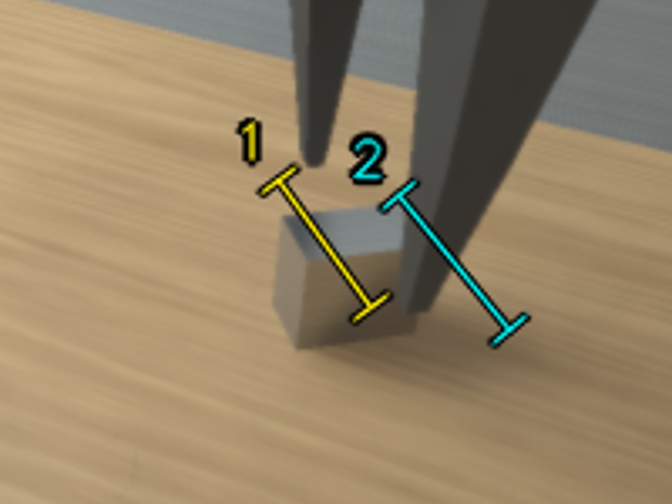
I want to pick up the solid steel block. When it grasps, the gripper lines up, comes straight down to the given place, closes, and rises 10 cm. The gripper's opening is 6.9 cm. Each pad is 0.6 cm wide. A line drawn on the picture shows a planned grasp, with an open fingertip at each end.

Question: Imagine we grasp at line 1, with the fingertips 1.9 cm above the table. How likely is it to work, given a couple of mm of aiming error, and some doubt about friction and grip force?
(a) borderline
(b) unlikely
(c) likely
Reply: c
